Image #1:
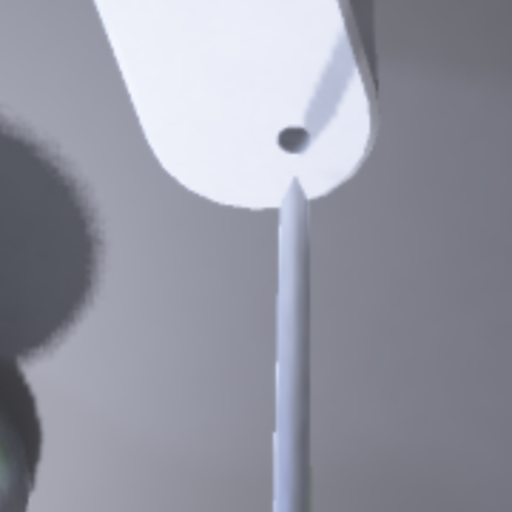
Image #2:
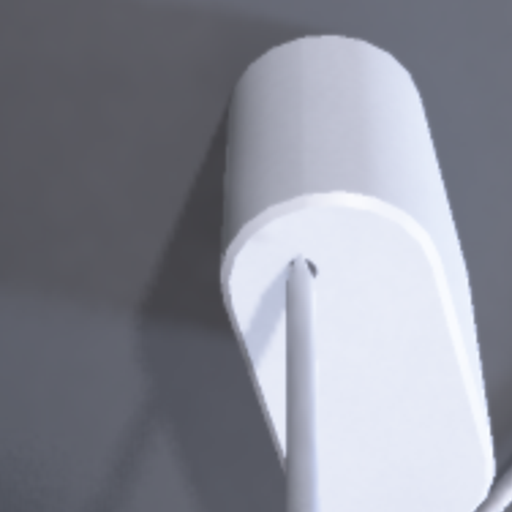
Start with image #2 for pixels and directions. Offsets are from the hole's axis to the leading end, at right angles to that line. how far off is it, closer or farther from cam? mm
closer, 2.7 mm
